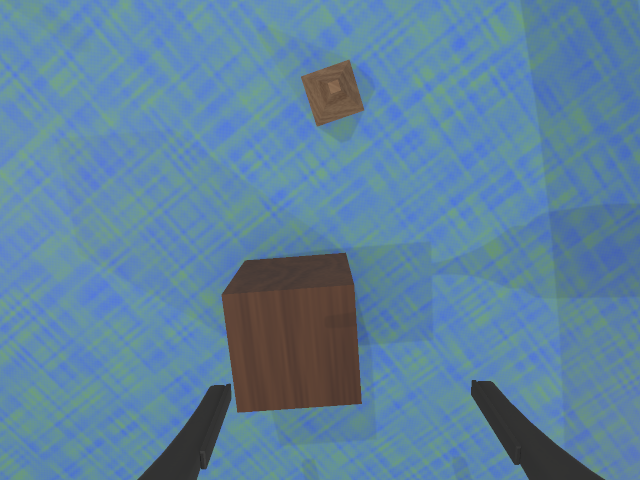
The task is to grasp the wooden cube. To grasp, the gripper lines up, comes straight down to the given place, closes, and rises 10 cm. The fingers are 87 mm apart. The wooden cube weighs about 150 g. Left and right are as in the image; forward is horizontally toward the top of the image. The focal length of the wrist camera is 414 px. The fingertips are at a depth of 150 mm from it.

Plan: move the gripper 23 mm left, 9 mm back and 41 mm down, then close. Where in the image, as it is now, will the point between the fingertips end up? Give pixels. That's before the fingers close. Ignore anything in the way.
(295, 356)

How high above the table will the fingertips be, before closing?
72 mm

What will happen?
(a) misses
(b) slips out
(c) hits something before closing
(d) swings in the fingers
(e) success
a
